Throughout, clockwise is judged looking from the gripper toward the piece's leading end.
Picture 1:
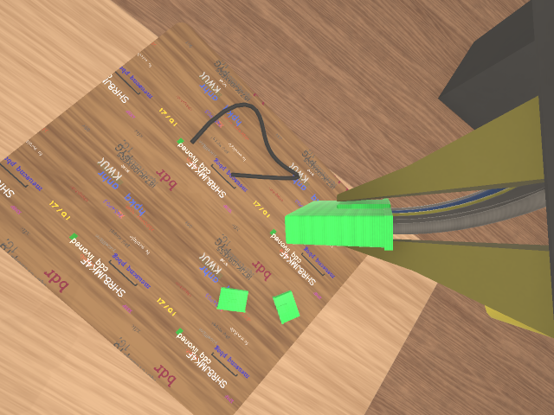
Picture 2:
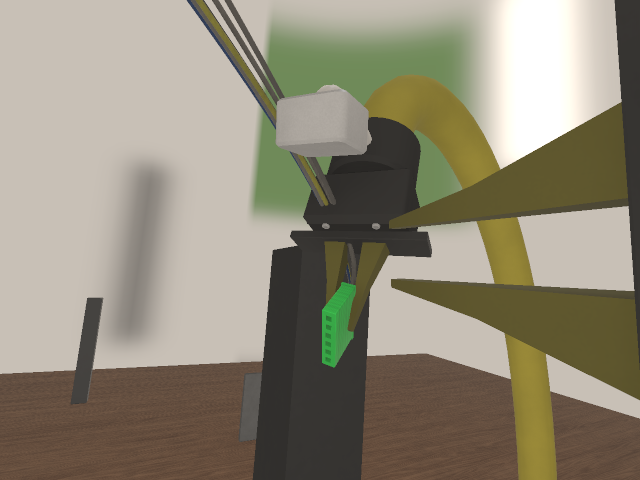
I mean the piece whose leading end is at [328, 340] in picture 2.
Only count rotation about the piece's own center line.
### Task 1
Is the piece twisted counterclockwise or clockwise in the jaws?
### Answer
Counterclockwise
